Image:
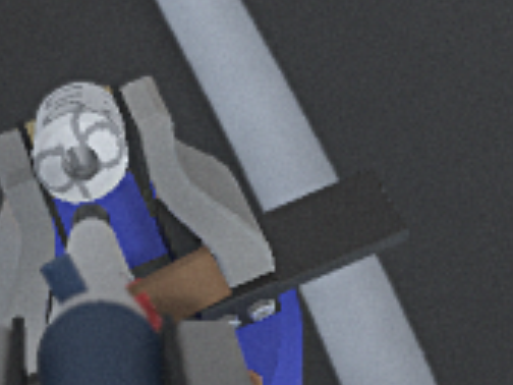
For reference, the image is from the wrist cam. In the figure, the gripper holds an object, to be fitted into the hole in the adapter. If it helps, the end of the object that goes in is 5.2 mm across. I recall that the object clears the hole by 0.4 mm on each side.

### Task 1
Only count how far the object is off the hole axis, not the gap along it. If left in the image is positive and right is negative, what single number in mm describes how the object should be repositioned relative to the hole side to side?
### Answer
+1.3 mm
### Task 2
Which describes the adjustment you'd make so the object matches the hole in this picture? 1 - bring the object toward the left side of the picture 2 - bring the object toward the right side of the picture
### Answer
1
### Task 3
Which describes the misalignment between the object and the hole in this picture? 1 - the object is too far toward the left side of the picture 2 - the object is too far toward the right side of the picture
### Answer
2
